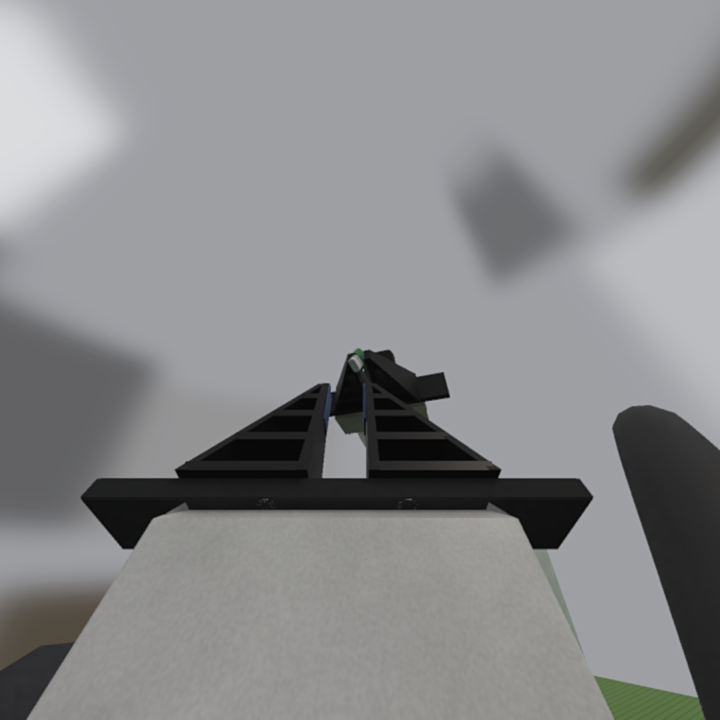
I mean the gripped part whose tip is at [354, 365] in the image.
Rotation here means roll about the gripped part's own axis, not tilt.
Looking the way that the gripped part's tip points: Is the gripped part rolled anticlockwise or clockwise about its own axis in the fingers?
clockwise

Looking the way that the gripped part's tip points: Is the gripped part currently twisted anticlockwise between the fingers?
no
